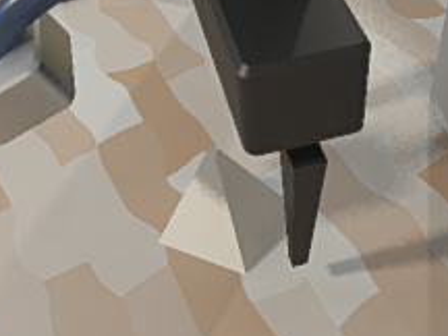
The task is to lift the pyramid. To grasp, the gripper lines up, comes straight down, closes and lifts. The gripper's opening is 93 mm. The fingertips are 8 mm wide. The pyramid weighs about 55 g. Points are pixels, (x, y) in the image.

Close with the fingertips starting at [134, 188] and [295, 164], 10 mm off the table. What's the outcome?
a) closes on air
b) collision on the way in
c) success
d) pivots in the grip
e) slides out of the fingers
e
